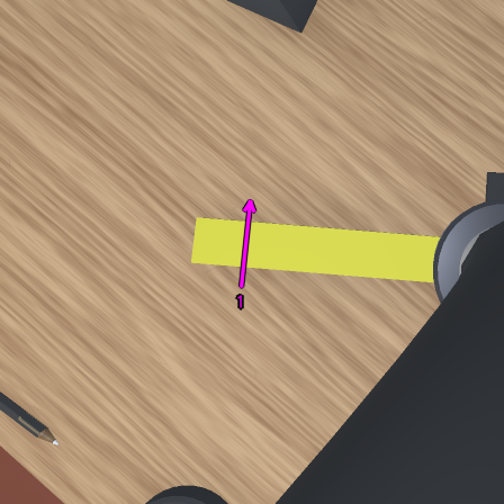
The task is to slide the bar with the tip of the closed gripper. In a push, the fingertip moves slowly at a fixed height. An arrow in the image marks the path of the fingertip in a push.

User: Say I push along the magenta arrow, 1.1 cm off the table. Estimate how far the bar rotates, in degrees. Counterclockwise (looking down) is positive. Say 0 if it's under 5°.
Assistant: -27
